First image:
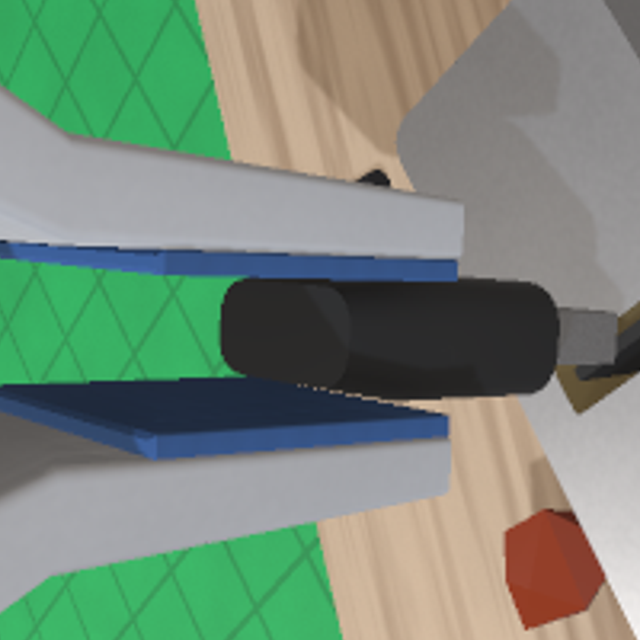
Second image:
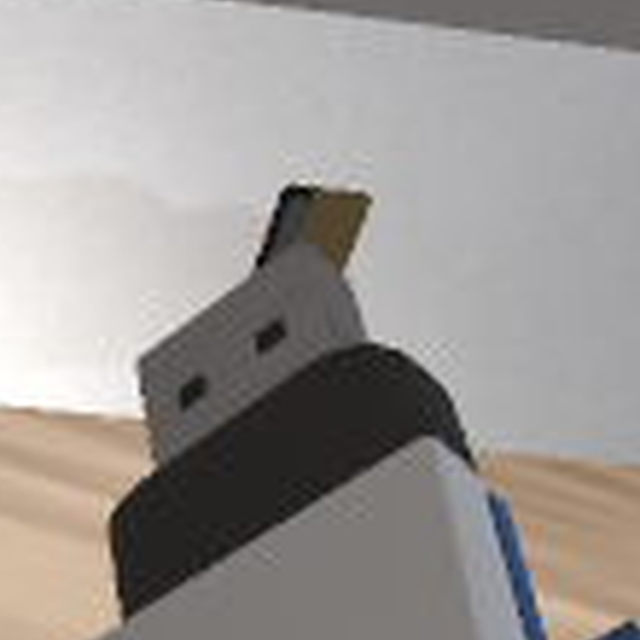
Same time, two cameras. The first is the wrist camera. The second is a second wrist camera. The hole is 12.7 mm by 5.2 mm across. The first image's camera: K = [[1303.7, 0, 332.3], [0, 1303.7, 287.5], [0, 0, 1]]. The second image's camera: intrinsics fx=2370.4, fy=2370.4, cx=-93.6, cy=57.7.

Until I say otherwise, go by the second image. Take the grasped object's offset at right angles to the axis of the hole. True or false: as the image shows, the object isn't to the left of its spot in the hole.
False
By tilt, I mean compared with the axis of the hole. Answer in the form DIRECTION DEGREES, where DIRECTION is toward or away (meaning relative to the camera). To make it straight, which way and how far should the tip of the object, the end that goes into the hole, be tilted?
toward 4
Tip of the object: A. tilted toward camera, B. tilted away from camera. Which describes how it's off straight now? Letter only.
B
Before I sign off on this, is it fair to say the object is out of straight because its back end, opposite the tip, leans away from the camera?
No
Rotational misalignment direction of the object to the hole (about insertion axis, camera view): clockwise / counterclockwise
clockwise
